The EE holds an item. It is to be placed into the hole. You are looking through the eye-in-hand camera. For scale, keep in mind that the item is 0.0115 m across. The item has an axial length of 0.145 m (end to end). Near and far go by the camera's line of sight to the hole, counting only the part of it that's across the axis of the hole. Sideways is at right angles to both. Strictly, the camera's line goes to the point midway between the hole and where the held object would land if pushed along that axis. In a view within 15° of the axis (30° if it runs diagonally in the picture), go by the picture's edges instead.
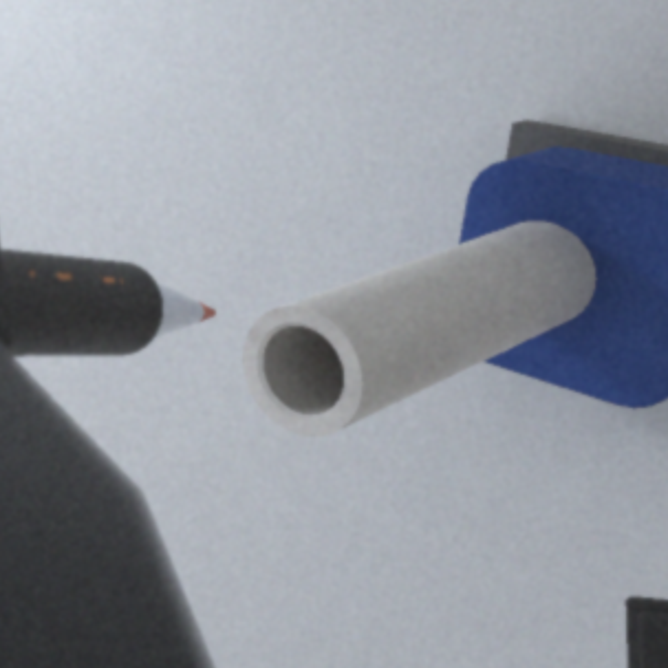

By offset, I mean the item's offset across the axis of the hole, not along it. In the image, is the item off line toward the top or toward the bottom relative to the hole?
Toward the top
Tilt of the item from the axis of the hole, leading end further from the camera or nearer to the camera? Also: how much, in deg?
Further, 16 degrees
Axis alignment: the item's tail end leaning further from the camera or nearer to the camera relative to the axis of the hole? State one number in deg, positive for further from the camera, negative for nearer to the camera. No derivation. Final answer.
-16
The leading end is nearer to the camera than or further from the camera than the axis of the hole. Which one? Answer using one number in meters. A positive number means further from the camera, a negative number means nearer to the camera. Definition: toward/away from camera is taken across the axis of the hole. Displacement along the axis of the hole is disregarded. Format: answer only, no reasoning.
0.0085
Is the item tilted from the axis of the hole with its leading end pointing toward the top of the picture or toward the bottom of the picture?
Down
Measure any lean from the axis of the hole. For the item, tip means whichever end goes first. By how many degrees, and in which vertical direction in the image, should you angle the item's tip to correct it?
8° up
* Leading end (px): (212, 312)
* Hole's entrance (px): (300, 371)
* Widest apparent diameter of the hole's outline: 94 px
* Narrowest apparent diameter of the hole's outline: 75 px
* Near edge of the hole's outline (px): (337, 359)
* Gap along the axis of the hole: 0.0015 m
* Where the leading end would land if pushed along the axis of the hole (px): (219, 310)
